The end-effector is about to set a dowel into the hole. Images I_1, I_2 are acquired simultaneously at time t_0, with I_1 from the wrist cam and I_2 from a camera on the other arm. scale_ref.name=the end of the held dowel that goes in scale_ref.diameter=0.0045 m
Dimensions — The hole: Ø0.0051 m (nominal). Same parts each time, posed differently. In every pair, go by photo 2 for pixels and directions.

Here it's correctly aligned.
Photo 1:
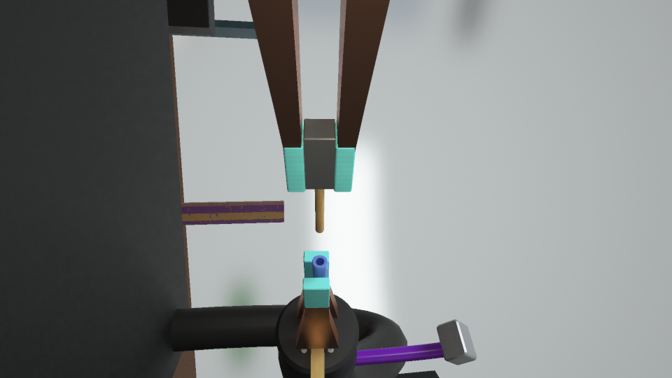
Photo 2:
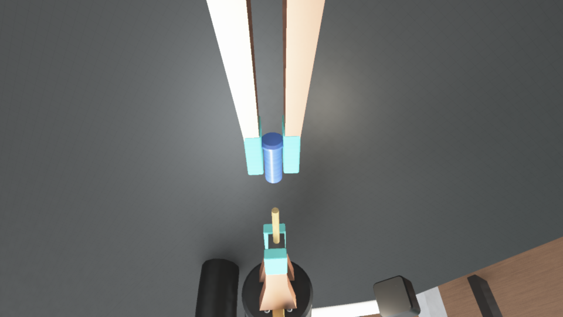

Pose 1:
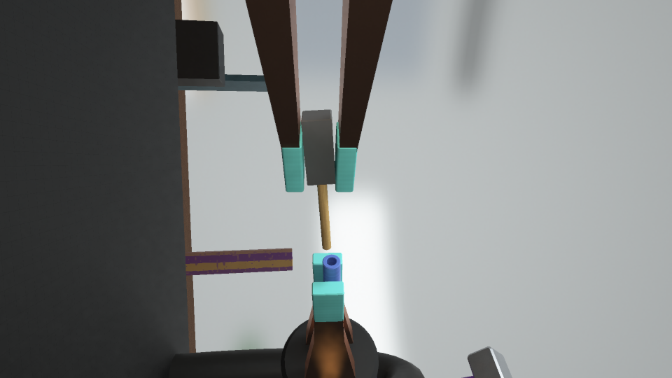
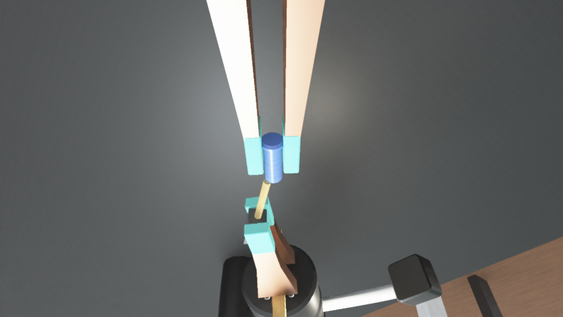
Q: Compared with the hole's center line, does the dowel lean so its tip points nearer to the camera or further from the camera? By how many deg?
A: 3° nearer

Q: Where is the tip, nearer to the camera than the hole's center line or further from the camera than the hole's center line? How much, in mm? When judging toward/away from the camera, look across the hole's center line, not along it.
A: 2 mm further
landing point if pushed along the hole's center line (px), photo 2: (266, 174)
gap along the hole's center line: 6 mm

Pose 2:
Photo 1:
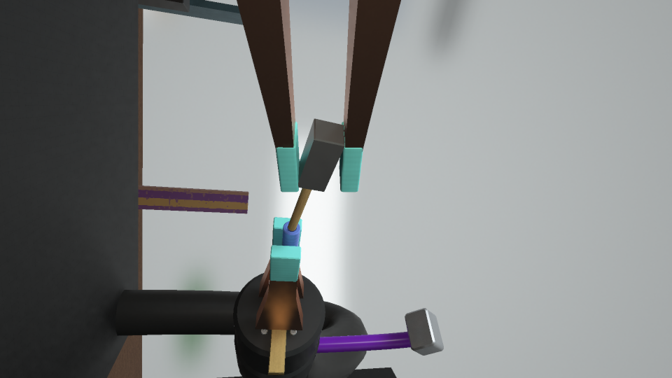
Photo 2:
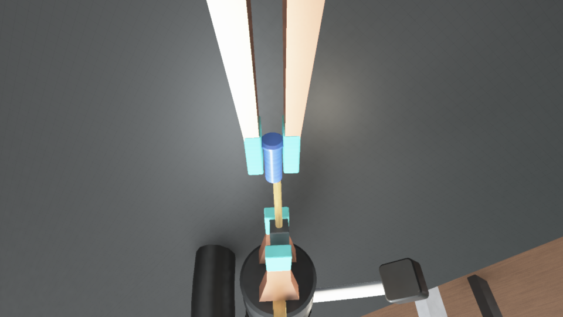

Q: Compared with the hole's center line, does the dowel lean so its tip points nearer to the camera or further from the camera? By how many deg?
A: 9° further

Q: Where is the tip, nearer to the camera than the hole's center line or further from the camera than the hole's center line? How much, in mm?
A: 0 mm
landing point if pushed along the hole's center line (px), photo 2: (276, 176)
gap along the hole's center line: 3 mm

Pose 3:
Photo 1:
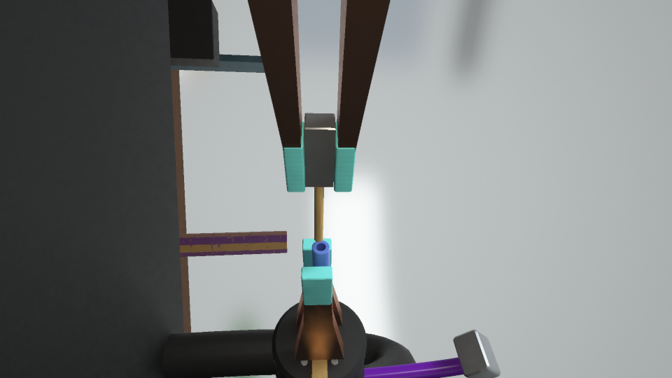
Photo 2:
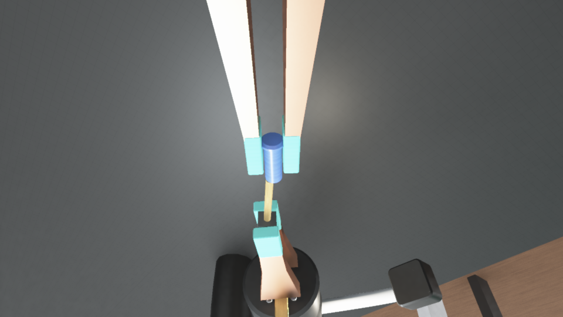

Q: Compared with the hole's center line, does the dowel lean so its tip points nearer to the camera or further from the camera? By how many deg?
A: 1° further

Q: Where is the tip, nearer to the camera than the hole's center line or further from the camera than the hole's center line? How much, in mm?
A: 1 mm further
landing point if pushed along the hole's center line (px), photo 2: (269, 175)
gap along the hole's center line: 4 mm

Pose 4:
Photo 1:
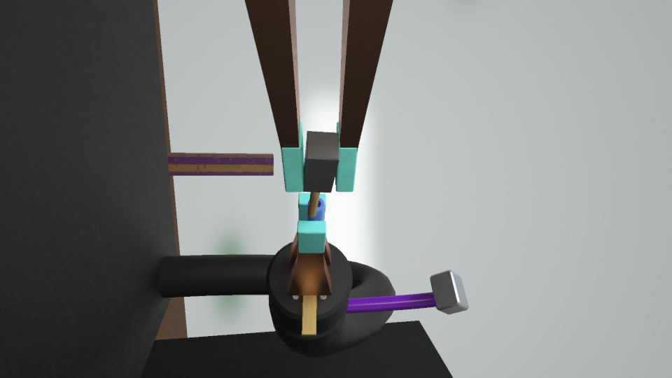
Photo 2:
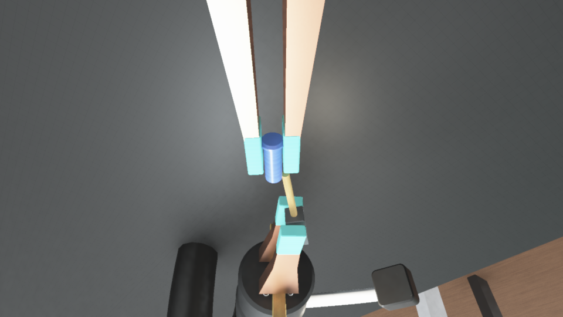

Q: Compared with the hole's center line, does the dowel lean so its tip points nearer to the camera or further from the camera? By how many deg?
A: 2° further

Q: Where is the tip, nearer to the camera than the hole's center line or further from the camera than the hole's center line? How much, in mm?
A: 3 mm further
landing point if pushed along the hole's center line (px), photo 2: (285, 173)
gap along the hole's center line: 0 mm

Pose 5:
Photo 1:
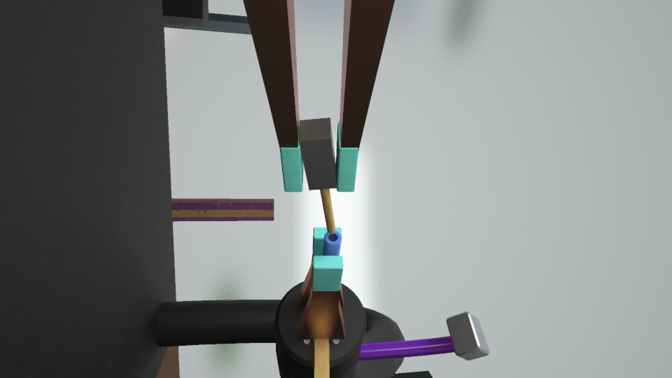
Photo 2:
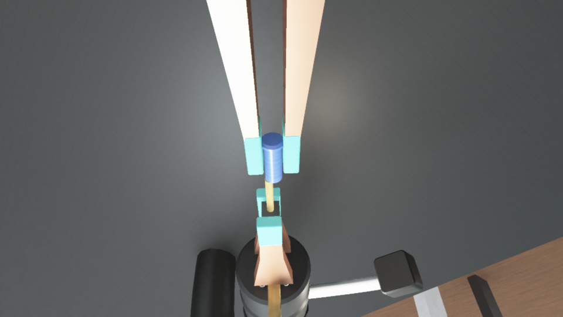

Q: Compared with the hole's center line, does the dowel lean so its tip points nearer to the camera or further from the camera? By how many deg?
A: 9° nearer

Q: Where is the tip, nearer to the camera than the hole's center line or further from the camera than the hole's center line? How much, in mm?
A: 1 mm further
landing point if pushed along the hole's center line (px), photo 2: (268, 176)
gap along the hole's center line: 3 mm
